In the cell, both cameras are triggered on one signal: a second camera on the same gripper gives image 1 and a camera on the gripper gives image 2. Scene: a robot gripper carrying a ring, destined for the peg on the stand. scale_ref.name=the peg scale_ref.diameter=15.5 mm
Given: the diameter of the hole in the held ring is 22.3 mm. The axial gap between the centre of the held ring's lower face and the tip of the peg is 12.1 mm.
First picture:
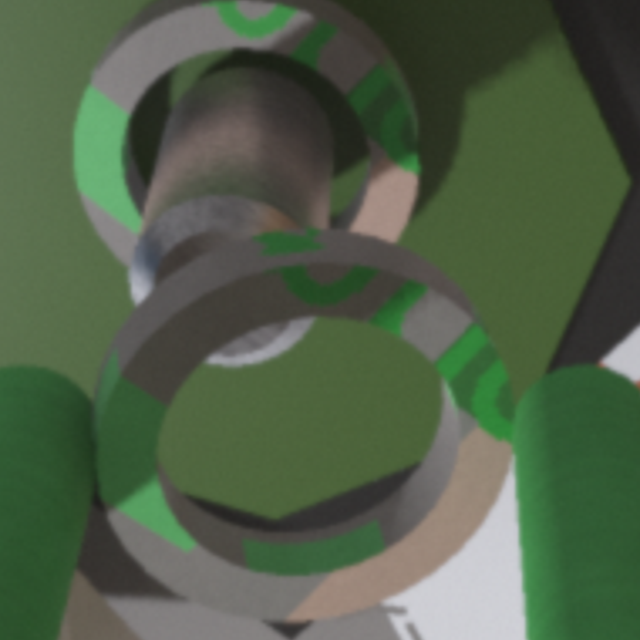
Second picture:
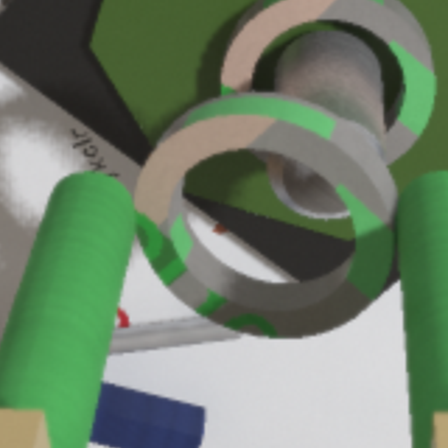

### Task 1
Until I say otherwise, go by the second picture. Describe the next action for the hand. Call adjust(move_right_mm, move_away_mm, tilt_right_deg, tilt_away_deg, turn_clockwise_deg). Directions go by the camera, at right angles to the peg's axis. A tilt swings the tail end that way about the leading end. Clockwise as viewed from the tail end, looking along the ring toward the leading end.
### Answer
adjust(6.5, 3.0, 11, -1, 0)
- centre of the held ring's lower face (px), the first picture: (298, 410)
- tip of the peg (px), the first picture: (224, 294)
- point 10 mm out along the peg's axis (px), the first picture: (213, 358)
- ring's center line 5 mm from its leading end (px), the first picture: (308, 446)
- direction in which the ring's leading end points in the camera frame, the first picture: [-0.19, -0.52, 0.83]
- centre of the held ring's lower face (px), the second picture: (272, 206)
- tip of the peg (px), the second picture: (327, 177)
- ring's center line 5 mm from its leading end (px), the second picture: (262, 229)
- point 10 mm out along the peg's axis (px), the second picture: (326, 220)
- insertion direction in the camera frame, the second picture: [0.00, -0.53, 0.85]
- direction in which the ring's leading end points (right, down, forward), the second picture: [0.19, -0.53, 0.83]
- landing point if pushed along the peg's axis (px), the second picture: (276, 154)
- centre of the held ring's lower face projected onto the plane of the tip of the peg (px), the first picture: (306, 330)
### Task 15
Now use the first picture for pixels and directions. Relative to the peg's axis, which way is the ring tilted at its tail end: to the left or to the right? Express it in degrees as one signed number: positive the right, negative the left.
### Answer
11
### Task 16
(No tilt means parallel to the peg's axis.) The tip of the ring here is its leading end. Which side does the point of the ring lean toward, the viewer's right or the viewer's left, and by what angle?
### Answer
The viewer's left, 11°
